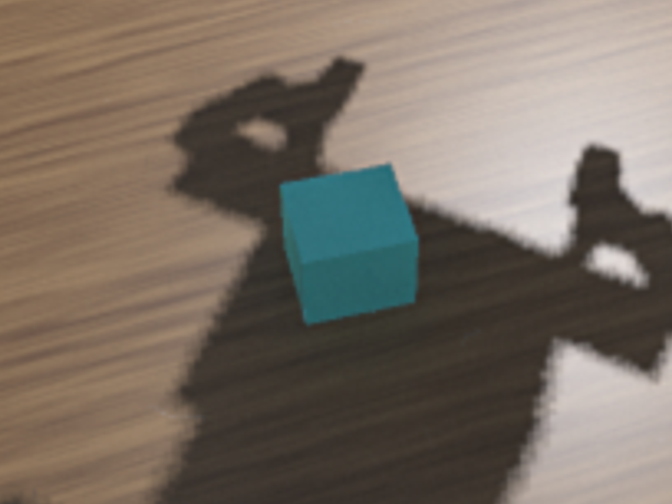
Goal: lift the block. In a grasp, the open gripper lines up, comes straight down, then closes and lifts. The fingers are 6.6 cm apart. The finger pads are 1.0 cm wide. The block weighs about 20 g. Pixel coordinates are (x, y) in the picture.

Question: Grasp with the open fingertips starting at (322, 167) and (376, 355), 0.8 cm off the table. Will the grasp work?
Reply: Yes.
